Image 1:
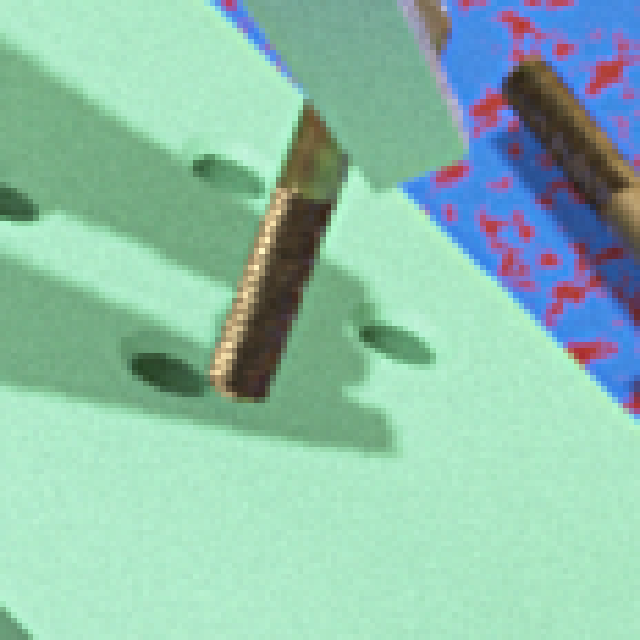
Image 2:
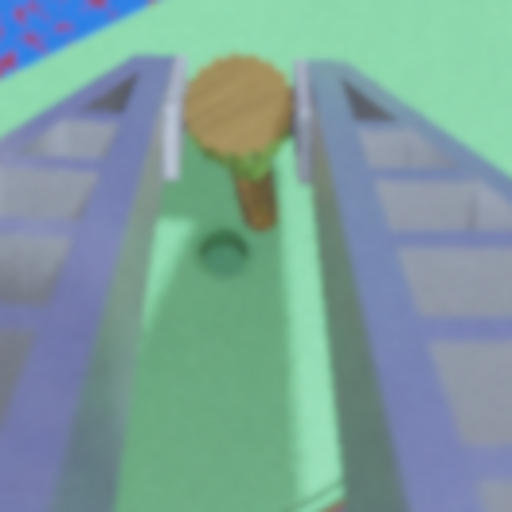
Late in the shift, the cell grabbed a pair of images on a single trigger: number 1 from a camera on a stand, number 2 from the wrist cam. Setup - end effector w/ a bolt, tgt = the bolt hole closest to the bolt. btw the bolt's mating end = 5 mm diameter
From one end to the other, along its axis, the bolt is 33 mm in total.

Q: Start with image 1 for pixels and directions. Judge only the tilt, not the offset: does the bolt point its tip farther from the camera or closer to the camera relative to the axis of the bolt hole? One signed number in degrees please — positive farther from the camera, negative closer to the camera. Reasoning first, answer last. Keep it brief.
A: Tip at [236, 387]
20 mm back along its center line: [321, 151]
If it were straight, that would be at [323, 164]
The difference has a component of 12.5 px farther from the camera
At about 6.55 px/mm, that's 12.5 / 6.55 = 1.9 mm
Its tail end leans asin(1.9 / 20) = 5° that way, so its tip points closer to the camera
=> -5

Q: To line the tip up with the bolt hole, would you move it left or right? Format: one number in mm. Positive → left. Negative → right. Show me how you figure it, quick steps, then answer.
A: Tip at [236, 387], bolt hole at [173, 364]
Gap along the axis ≈ 2.0 mm
Pushed straight in, it lands at [228, 409]
Its miss has a component of 67.4 px right
Scale that way ≈ 13.59 px/mm
Offset = 67.4 / 13.59 = 5.0 mm
=> +5.0

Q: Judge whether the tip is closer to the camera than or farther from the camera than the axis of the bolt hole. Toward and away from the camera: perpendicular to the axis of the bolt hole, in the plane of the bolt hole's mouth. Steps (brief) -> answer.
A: Image 1: tip at [236, 387], bolt hole at [173, 364]
Image 2: tip at [260, 214], bolt hole at [224, 248]
Let g be the gap along the axis, d the offset away from image 1's camera, and s the offset to the right in image 1
s ≈ 5.0 mm
In image 1 it looks 0.1 mm out along the axis: 0.87 g + 0.5 d = 0.1
In image 2 it looks 4.6 mm across the axis (right is positive): -0.96 d + 0.28 s = 4.6
Solving: g = 2.0 mm, d = -3.3 mm
=> closer

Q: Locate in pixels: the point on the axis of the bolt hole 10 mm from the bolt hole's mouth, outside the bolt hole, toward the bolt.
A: [215, 254]

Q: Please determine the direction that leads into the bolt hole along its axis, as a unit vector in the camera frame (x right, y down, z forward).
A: [-0.36, 0.83, 0.42]

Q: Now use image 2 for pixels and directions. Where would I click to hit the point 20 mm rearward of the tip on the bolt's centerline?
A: [247, 151]

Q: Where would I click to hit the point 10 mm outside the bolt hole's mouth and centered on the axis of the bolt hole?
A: [224, 220]

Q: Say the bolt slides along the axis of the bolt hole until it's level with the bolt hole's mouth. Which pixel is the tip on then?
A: [260, 220]
